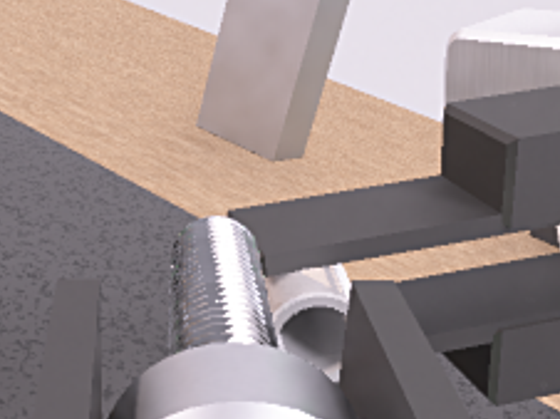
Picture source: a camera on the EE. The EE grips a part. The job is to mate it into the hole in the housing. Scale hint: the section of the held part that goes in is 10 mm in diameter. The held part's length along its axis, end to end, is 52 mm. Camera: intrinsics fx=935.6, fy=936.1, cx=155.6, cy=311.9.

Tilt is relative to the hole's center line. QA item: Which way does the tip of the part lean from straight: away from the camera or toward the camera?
The tip leans 2° away from the camera.

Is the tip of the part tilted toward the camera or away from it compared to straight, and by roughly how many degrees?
Away from the camera, 2°

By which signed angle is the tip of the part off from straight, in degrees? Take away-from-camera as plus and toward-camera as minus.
+2°

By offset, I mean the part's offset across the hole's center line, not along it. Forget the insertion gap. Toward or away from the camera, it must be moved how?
Away from the camera

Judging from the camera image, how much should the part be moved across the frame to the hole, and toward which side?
9.5 mm toward the right
